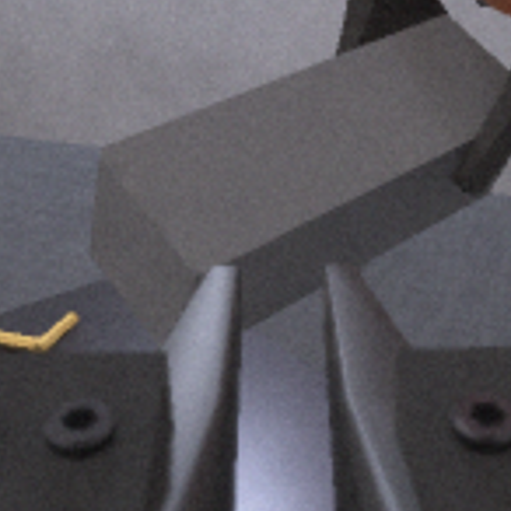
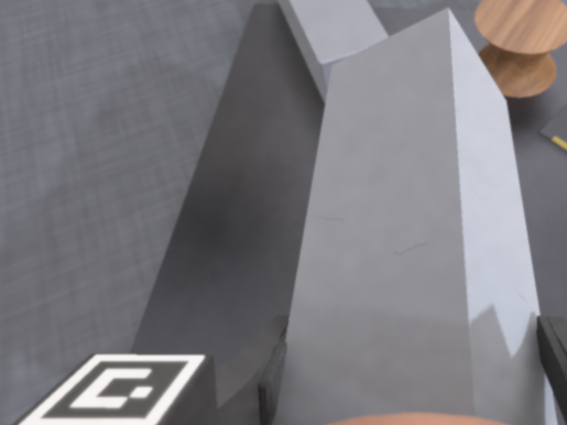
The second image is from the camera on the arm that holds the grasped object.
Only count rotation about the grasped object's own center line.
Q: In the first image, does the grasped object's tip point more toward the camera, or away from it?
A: toward

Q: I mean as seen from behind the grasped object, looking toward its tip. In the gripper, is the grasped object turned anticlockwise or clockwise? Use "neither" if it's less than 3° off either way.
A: anticlockwise
